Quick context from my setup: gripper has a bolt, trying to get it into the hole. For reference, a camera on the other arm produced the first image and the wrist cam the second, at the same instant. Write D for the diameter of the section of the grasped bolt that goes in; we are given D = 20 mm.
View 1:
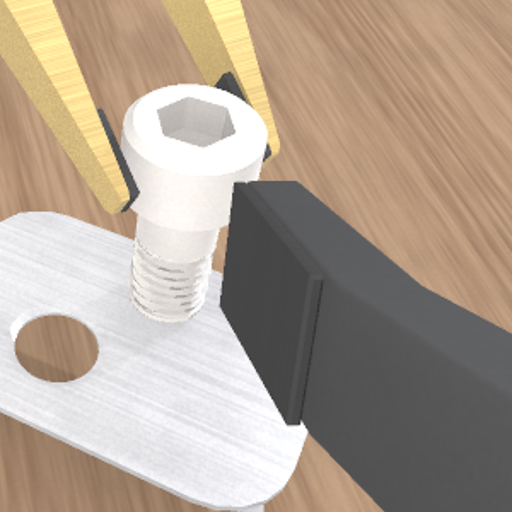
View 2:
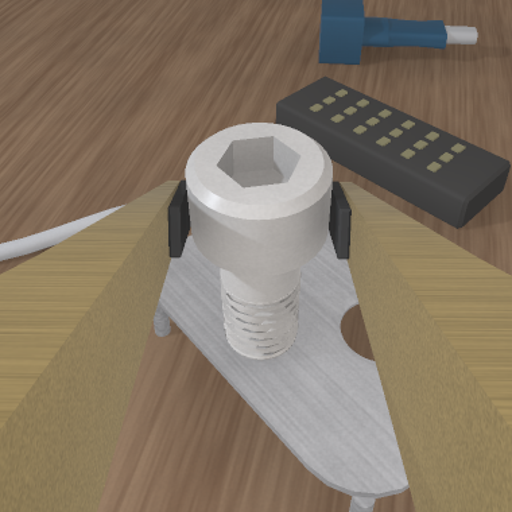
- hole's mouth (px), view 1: [56, 344]
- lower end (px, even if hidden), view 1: [165, 295]
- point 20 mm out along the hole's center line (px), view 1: [59, 295]
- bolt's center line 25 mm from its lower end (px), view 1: [177, 228]
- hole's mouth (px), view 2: [380, 326]
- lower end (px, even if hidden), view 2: [261, 330]
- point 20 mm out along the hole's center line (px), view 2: [390, 275]
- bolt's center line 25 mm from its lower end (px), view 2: [260, 267]
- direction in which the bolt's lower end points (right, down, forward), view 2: [0.01, 0.76, 0.65]
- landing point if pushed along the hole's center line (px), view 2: [261, 333]
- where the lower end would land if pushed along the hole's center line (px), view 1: [164, 298]

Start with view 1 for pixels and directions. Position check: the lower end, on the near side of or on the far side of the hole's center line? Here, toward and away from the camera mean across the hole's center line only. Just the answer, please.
far side

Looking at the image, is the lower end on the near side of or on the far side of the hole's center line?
far side

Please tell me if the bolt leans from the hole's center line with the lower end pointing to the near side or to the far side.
near side
